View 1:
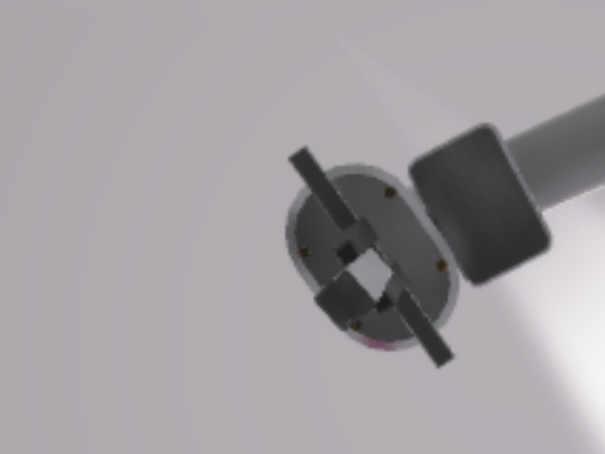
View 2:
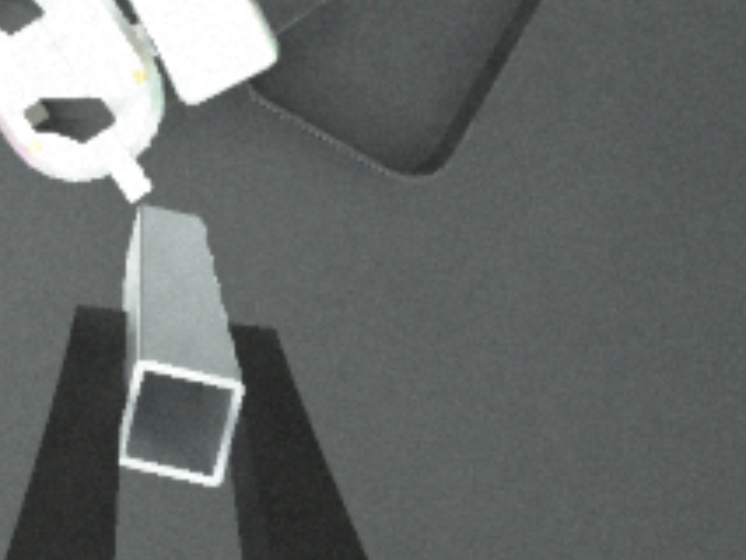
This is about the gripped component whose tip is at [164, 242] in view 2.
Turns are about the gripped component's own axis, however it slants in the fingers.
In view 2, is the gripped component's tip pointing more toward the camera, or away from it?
Away
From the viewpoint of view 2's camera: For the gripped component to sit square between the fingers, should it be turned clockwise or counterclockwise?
Counterclockwise
